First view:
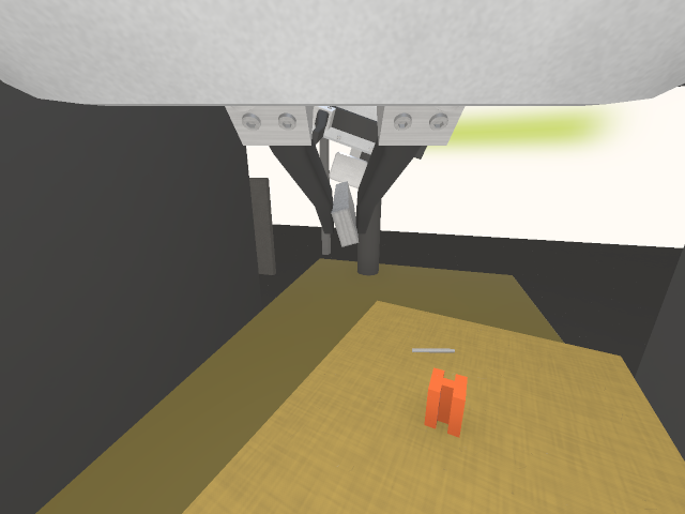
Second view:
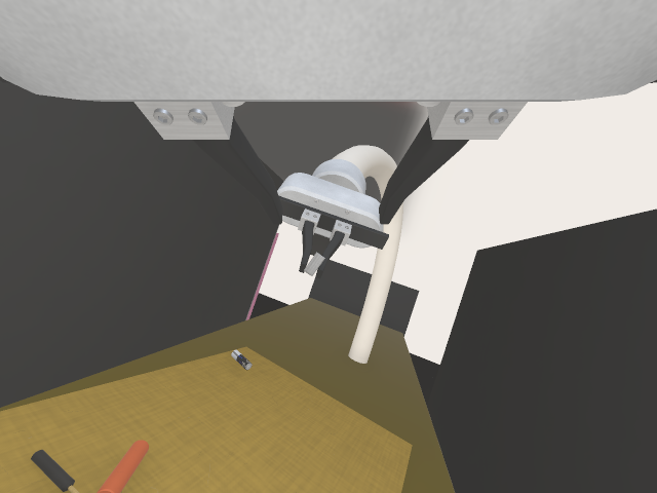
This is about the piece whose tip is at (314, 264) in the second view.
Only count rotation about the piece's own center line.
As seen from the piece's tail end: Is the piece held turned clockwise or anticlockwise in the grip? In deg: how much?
Anticlockwise, 16.3 deg

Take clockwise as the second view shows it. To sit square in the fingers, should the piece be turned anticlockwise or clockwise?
Anticlockwise
